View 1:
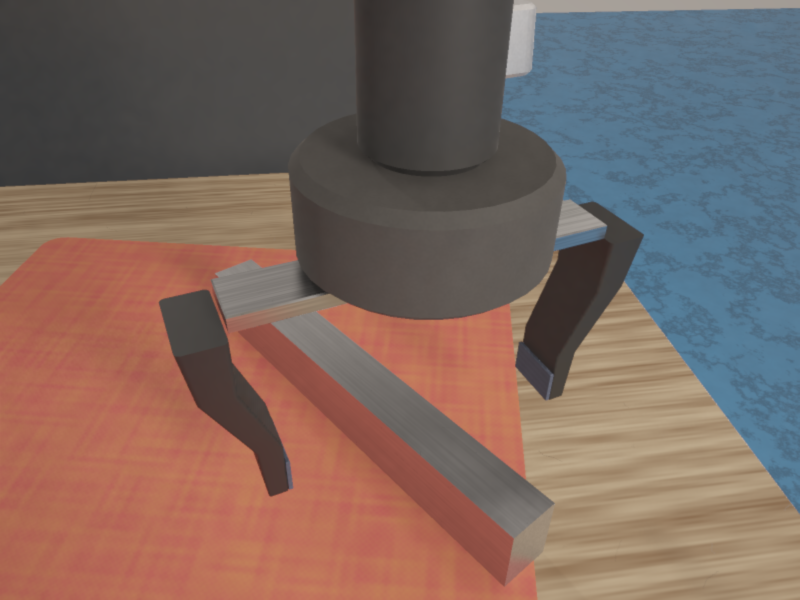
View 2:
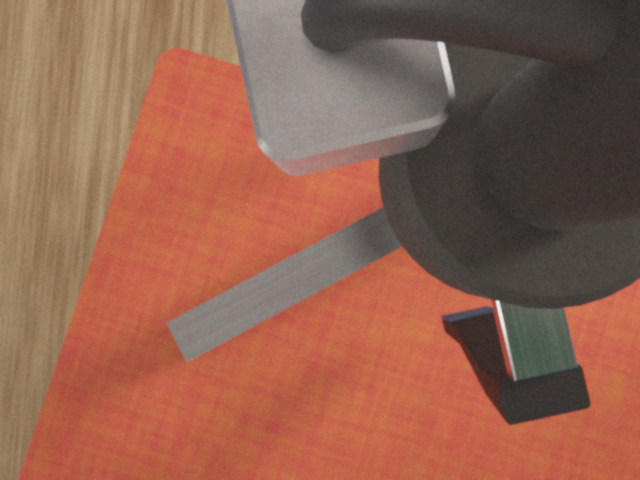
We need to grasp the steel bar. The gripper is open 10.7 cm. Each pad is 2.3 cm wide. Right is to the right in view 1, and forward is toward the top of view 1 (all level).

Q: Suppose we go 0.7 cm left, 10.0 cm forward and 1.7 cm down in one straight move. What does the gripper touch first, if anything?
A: The steel bar
